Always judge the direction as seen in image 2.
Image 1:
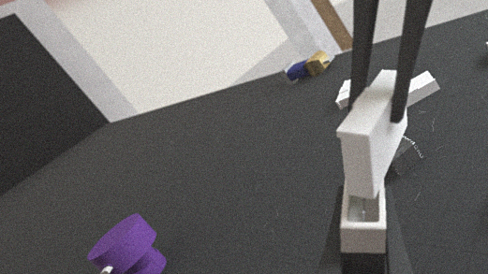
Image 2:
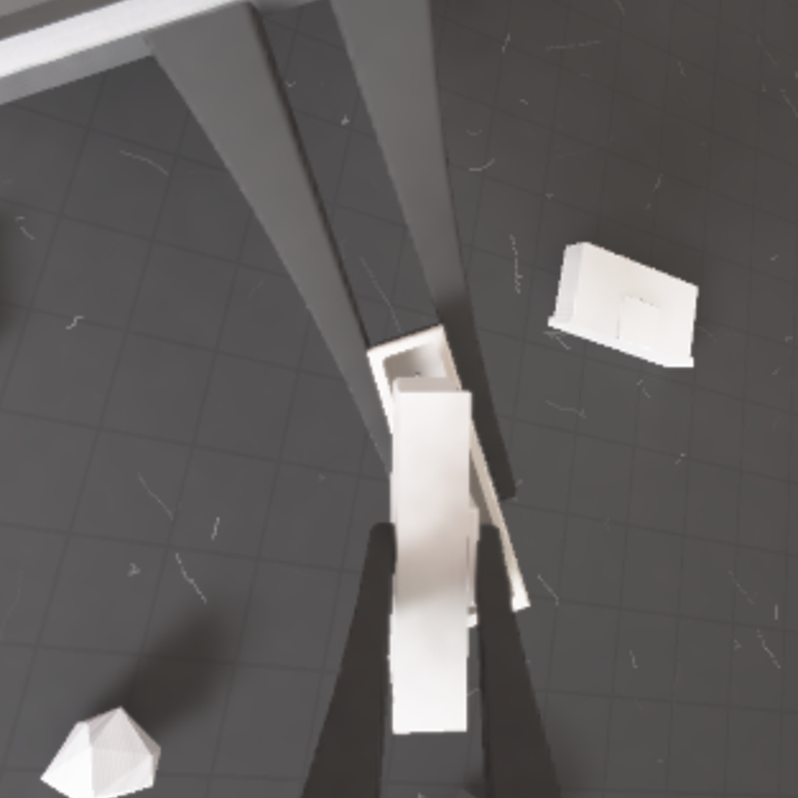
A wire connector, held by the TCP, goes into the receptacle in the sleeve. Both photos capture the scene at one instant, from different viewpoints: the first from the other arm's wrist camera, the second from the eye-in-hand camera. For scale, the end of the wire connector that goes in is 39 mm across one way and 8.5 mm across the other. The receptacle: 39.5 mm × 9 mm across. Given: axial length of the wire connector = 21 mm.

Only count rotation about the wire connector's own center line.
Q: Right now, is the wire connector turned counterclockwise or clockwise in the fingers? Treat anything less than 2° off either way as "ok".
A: ok
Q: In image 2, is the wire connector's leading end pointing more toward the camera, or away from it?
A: away
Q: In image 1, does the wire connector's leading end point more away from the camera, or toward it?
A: away
